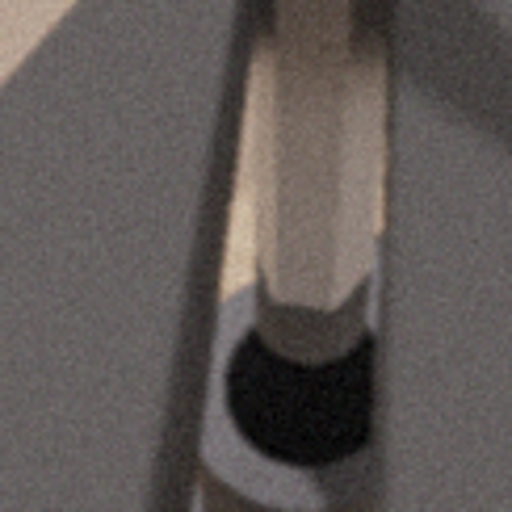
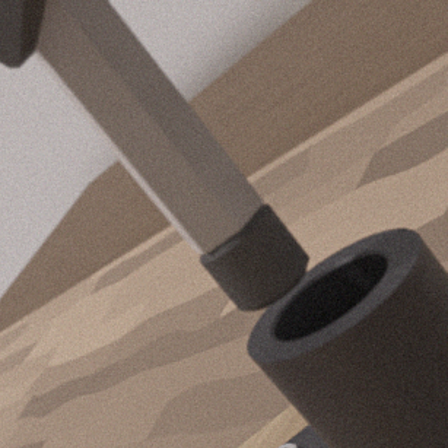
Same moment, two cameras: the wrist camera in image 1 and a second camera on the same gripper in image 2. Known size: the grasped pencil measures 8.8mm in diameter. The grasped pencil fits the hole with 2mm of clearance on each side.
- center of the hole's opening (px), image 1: (308, 384)
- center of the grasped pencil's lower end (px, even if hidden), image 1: (310, 313)
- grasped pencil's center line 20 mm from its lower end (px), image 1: (315, 187)
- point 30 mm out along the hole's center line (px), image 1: (298, 200)
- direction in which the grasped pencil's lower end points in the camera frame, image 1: [-0.02, 0.66, 0.75]
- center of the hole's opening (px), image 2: (326, 296)
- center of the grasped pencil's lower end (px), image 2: (277, 289)
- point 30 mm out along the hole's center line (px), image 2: (151, 80)
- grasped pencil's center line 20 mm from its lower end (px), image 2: (168, 152)
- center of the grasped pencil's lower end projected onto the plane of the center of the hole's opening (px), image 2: (293, 308)
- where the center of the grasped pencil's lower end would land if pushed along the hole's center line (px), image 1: (311, 330)
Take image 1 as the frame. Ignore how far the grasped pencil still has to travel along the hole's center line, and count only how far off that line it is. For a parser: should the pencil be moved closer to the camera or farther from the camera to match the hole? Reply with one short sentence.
It should be moved closer to the camera.
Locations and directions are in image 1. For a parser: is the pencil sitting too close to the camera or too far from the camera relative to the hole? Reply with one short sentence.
It is too far from the camera.
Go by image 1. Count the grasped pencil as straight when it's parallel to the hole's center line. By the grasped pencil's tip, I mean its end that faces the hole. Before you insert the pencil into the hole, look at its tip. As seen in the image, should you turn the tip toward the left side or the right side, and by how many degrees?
The right side, 2 degrees
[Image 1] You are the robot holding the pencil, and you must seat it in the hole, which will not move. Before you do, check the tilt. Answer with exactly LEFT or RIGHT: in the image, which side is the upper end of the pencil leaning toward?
RIGHT
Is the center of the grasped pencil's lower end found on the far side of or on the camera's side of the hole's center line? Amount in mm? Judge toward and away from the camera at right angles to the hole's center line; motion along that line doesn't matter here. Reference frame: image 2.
2.9 mm to the far side
